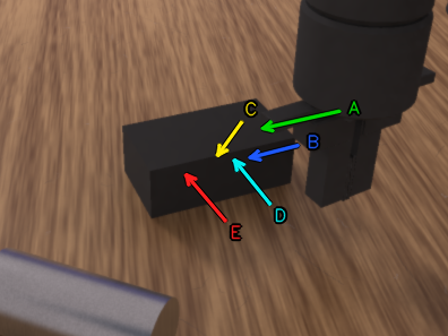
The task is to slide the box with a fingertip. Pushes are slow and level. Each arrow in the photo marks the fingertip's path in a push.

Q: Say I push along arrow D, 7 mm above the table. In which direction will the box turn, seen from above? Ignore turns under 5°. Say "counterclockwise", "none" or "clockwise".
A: counterclockwise
